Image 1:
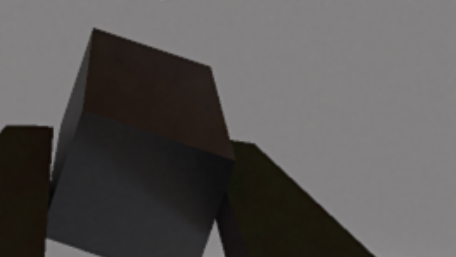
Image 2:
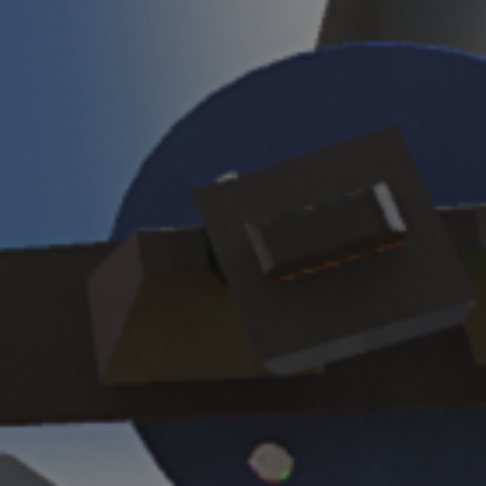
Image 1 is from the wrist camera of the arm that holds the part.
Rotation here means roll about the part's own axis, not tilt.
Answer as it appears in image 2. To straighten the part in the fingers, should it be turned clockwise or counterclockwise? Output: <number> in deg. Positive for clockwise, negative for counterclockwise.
13.9
